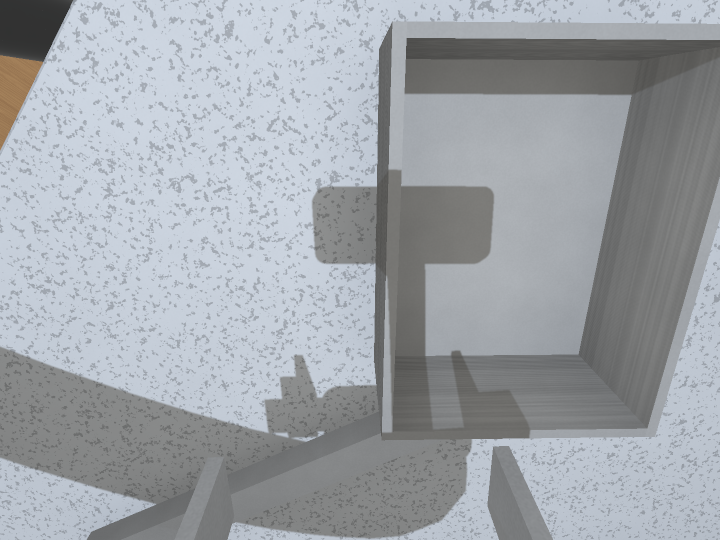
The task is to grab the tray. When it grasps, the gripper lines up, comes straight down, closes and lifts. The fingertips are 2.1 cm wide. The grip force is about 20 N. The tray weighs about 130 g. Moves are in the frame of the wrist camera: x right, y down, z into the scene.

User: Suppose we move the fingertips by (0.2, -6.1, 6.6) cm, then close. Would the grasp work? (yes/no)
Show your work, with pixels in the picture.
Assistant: Open fingertips: (282, 261) and (448, 255)
Their height above the table: 1.8 cm
Way in: clear.
The fingers overlap it by 3.9 cm from their tips.
Width at the pads: 0.4 cm
Once gripped, the pads press on it head-on.
Weight: about 130 g
Center of mass: (510, 236), 5.2 cm horizontally from the middle of where it's gripped
The pads can hold that.
Answer: yes

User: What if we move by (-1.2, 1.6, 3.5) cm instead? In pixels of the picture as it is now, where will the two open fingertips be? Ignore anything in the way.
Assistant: (226, 479) and (424, 471)
